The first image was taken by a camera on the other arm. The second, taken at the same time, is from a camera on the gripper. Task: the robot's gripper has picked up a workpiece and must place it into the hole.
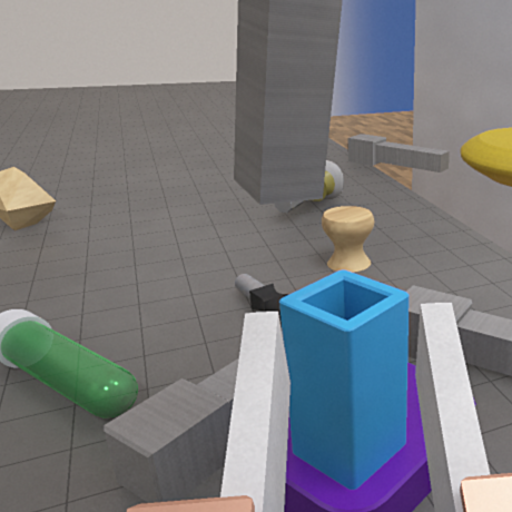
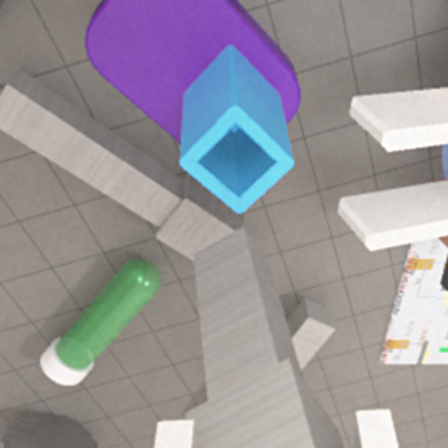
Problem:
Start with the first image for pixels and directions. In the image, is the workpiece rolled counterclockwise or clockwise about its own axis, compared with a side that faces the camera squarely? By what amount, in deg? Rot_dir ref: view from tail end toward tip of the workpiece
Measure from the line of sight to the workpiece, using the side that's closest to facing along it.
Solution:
Counterclockwise, 26°
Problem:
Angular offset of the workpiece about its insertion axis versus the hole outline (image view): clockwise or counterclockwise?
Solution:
clockwise
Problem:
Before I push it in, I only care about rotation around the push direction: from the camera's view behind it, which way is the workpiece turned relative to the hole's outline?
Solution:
Clockwise
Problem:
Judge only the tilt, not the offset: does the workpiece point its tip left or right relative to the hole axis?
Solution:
Left
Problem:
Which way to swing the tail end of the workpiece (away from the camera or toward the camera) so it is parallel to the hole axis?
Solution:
Away
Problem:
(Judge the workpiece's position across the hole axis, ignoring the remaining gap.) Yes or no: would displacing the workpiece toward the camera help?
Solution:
Yes
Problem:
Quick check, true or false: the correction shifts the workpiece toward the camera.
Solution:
True
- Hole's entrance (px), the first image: x=345, y=296
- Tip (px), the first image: x=277, y=189
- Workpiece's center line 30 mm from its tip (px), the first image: x=285, y=57
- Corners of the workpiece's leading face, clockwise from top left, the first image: x=233, y=179, x=293, y=175, x=322, y=198, x=260, y=204
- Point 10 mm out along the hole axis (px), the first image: x=344, y=261
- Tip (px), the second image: x=233, y=262
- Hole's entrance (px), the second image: x=237, y=163
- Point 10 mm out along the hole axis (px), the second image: x=238, y=180
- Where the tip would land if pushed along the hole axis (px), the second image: x=230, y=209
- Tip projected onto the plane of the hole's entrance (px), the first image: x=286, y=294
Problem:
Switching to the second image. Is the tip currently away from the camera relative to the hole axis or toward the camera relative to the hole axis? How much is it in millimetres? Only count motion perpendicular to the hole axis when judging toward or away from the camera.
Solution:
Away, 15.0 mm
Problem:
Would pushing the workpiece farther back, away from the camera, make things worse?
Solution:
Yes
